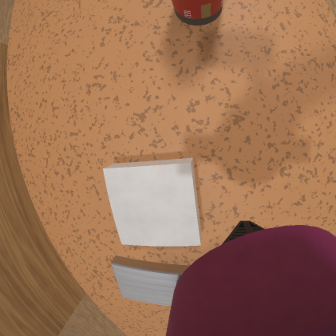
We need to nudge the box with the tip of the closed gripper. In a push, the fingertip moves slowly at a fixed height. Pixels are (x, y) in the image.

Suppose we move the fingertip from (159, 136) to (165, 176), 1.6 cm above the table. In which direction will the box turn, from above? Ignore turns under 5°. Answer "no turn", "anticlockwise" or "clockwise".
clockwise
